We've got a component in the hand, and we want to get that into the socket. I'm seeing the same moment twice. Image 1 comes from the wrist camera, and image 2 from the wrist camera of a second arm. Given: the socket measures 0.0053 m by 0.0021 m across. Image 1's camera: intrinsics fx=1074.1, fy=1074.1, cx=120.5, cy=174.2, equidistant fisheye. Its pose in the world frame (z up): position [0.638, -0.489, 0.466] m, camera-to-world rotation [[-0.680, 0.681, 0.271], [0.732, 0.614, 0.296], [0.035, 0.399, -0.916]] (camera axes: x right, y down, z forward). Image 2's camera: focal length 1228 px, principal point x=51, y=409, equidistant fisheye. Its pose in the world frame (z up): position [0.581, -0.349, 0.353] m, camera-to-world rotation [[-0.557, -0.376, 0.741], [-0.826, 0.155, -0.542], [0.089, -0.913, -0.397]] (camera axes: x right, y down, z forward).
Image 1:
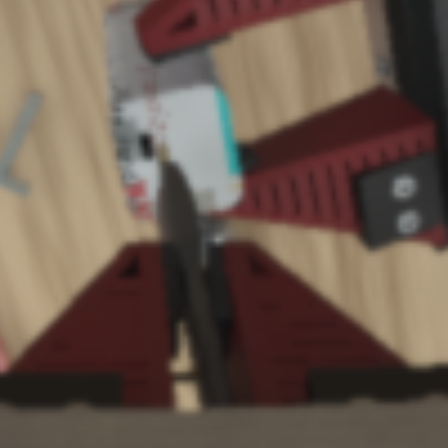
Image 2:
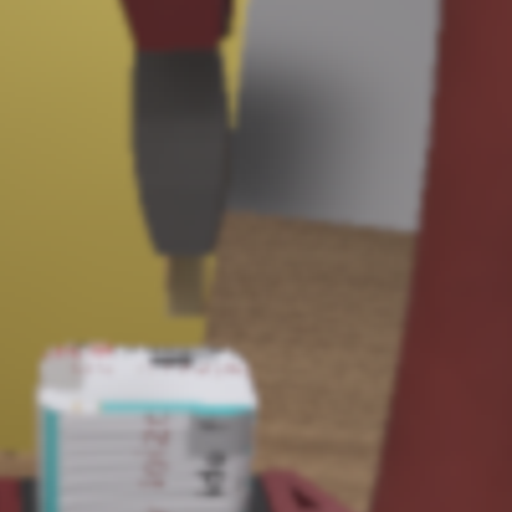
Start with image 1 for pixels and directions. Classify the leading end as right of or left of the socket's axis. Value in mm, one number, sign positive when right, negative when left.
+2.2
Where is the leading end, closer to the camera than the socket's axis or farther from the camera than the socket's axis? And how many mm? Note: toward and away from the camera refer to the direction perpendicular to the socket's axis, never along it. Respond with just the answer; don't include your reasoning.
closer, 1.4 mm
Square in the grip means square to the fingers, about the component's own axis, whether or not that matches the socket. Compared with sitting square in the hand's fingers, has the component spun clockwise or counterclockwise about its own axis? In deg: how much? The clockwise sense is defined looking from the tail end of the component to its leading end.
Can't tell exactly from this view: somewhere between 5° clockwise and 32° counterclockwise. A closer look or another angle would help.
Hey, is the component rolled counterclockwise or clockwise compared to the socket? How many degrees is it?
Unclear from this view: probably between 39° clockwise and 2° clockwise. I'd look again from closer, or from another side.
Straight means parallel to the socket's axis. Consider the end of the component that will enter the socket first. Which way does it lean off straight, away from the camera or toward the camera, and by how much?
Toward the camera, 4°
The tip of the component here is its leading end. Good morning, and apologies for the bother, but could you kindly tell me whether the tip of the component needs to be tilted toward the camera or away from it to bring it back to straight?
Away
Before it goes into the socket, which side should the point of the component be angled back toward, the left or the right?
It should be angled back toward the right.
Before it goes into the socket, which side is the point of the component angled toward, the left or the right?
It's angled toward the left.
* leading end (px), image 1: x=162, y=154
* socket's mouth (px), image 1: x=146, y=146
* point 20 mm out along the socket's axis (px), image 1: x=154, y=207
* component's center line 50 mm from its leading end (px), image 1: x=208, y=369
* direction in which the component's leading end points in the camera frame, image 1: [-0.08, -0.53, 0.85]
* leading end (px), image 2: x=186, y=315
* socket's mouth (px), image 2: x=172, y=361
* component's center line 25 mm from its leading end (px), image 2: x=179, y=91
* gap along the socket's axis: 6.4 mm
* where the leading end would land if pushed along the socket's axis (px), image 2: x=184, y=369
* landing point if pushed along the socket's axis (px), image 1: x=159, y=136
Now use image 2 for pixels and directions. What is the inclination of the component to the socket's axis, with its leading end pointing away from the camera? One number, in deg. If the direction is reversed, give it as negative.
+2
